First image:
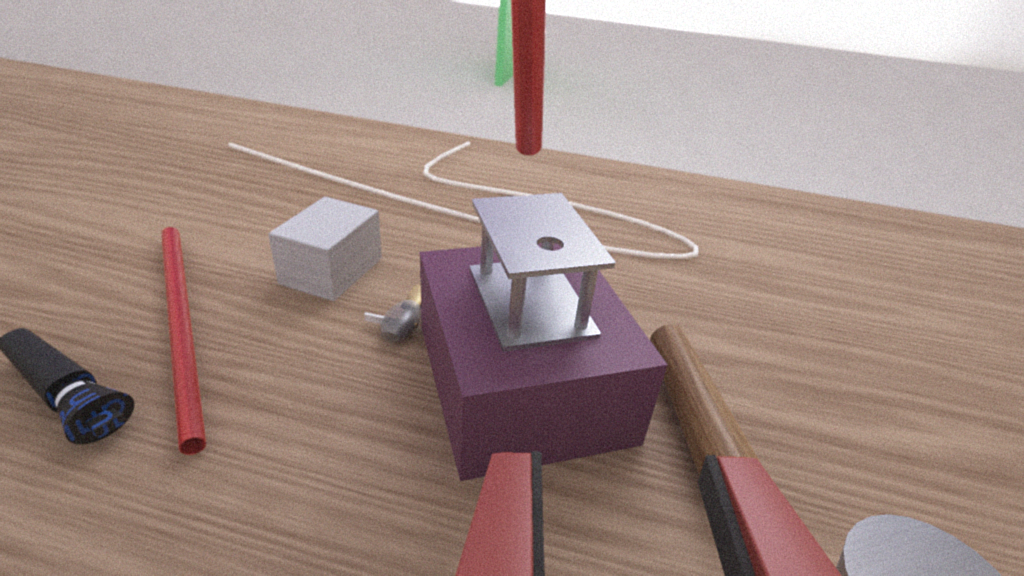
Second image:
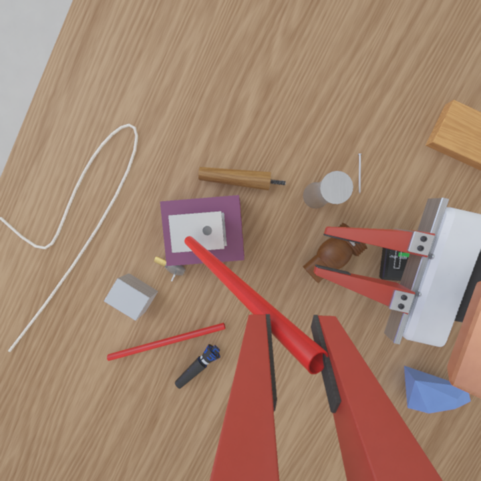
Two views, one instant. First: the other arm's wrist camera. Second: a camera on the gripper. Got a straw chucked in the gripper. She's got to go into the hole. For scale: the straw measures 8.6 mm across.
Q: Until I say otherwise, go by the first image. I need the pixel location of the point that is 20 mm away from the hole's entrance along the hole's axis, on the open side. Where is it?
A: (557, 189)

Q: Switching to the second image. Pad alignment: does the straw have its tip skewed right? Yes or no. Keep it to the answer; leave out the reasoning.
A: no

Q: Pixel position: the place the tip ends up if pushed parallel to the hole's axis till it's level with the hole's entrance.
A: (196, 238)

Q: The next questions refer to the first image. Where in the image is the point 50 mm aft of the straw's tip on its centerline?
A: (528, 9)

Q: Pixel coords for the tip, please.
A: (528, 144)

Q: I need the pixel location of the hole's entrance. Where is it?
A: (550, 243)

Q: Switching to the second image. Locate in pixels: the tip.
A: (189, 240)

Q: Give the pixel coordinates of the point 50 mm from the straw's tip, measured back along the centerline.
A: (208, 259)

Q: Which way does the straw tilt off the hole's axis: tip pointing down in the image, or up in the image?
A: up

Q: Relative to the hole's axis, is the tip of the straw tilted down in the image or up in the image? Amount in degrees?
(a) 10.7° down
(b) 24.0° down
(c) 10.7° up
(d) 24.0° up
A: c

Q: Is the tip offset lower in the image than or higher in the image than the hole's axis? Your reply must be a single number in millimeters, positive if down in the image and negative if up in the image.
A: 8

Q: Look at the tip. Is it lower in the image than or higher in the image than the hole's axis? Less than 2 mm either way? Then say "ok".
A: lower

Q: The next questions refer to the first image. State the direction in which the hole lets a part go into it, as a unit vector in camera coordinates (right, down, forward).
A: [-0.07, 0.82, 0.57]

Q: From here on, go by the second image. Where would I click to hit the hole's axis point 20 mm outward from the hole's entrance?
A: (203, 231)

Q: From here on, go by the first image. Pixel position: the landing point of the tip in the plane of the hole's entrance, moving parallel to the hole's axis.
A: (521, 228)

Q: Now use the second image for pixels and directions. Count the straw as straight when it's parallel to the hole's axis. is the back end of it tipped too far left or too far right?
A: right

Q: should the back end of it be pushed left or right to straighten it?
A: left

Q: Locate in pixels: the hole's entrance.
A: (207, 230)

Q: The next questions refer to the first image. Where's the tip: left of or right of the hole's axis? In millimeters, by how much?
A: left, 10 mm

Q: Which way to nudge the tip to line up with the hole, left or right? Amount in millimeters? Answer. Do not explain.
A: right, 10 mm

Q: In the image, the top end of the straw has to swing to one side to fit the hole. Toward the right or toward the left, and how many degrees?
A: Toward the right, 2.7°

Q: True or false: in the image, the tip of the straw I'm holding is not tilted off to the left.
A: True
